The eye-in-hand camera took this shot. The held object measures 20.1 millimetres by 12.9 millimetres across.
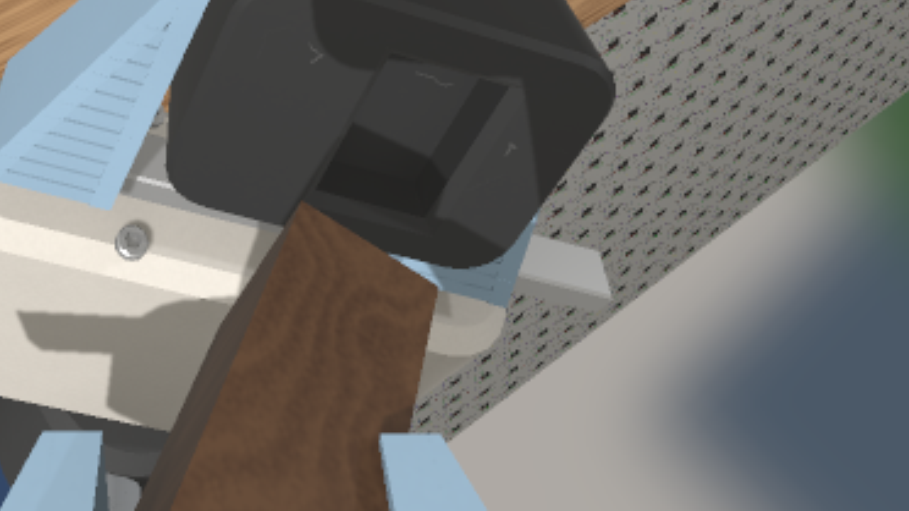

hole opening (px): [411, 148]
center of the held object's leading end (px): [322, 302]
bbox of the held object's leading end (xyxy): [229, 203, 429, 392]
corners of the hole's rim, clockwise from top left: [393, 60], [513, 95], [427, 227], [316, 198]
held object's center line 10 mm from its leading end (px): [288, 399]
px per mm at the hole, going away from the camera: 6.7
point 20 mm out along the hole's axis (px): [456, 310]
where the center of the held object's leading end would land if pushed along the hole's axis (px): [301, 142]
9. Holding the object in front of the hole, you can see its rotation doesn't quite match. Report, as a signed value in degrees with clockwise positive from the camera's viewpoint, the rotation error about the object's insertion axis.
+2 degrees
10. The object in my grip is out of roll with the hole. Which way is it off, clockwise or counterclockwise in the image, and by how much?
Clockwise, by 2°.
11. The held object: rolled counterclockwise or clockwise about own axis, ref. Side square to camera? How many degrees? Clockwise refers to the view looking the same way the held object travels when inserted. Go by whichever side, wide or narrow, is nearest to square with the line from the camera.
clockwise, 12°
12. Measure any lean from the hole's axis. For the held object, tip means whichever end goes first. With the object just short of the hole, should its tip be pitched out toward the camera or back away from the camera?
Out toward the camera
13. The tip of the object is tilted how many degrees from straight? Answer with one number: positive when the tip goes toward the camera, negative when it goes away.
-9°
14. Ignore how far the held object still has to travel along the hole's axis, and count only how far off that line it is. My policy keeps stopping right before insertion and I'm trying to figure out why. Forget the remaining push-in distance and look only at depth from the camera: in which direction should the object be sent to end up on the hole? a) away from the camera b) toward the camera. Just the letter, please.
a
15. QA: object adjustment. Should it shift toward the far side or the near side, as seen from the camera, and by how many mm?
Far side, 3.6 mm
